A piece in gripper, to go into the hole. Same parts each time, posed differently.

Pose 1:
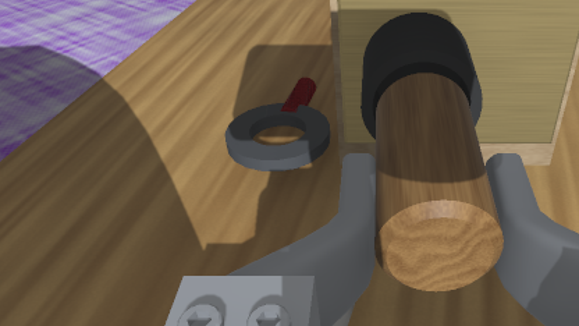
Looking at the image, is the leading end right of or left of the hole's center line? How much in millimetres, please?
0.0 mm
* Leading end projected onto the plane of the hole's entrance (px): (421, 107)

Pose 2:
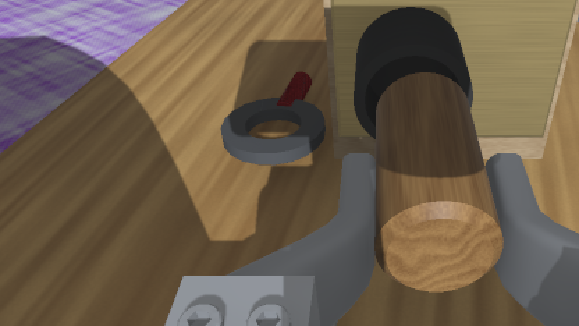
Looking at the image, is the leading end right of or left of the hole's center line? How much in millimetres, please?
1.9 mm right
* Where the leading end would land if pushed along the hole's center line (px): (420, 101)

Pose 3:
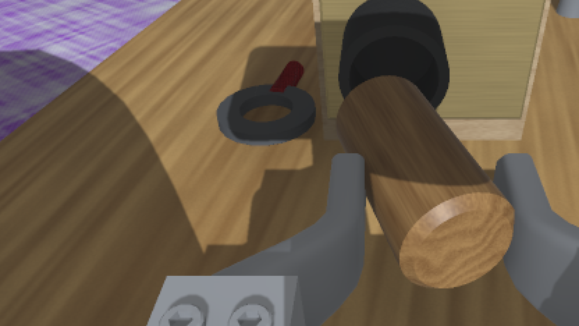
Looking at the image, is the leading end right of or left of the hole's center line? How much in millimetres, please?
4.1 mm left
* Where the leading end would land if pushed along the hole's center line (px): (378, 80)

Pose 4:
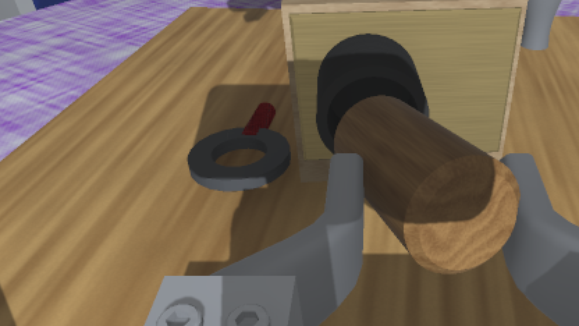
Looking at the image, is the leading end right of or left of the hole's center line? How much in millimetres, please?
0.1 mm left
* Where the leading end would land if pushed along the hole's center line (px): (372, 120)

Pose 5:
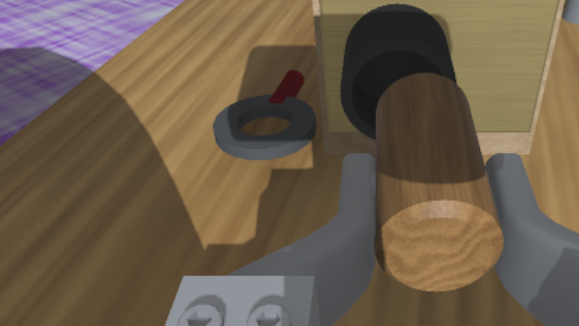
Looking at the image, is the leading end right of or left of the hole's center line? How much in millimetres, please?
5.4 mm right
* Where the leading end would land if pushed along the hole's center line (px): (420, 95)

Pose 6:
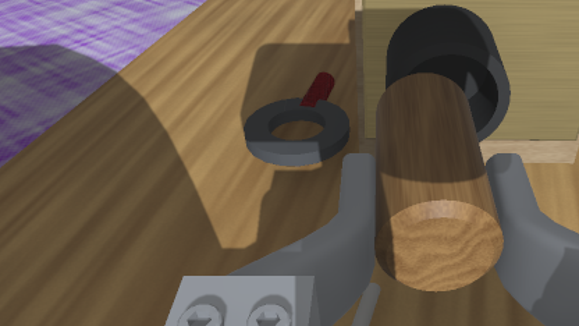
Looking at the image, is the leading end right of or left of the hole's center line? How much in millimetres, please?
6.4 mm left
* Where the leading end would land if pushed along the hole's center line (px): (421, 110)

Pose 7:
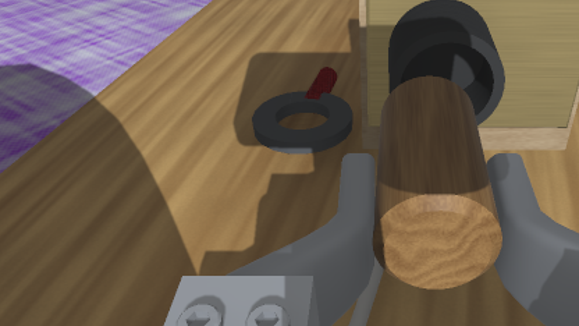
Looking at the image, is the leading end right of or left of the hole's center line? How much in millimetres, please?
6.0 mm left
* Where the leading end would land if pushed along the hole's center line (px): (424, 93)

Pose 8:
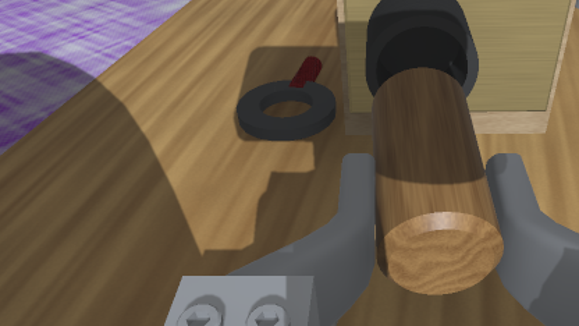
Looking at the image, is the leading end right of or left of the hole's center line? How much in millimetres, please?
1.9 mm left
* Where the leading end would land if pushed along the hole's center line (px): (414, 73)
